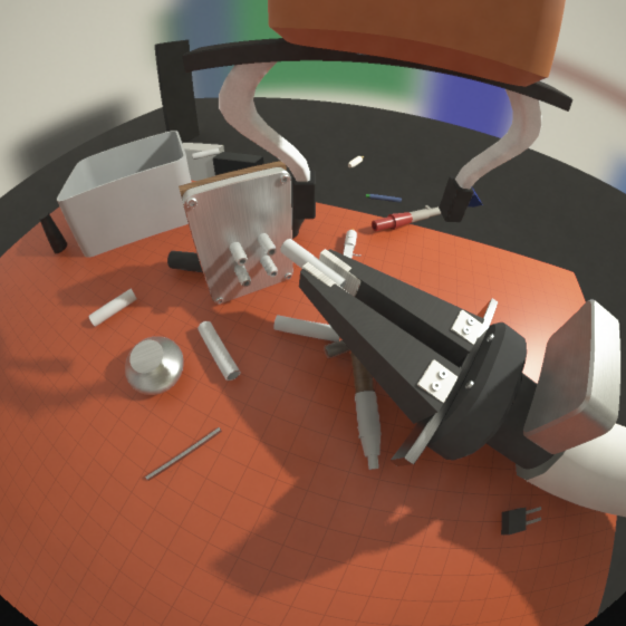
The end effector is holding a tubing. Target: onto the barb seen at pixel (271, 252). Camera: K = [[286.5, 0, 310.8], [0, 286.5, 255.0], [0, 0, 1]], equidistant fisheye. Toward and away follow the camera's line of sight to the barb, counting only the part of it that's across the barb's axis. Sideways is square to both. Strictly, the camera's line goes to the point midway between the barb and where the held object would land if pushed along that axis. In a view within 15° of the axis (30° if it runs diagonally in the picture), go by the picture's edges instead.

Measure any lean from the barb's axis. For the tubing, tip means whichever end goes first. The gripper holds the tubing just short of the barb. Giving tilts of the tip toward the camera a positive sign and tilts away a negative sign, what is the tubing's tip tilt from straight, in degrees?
+14°
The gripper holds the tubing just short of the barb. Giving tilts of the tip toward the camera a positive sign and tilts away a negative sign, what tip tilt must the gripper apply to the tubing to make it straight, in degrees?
-14°
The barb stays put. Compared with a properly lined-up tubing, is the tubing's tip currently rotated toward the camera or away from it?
The tip is rotated 14° toward the camera.
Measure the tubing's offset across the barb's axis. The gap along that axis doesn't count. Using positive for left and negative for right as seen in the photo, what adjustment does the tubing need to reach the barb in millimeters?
+11 mm
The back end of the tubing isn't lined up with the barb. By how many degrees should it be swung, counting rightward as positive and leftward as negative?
-15°
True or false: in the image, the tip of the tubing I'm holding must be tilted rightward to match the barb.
True
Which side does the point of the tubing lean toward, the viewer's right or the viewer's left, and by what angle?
The viewer's left, 15°
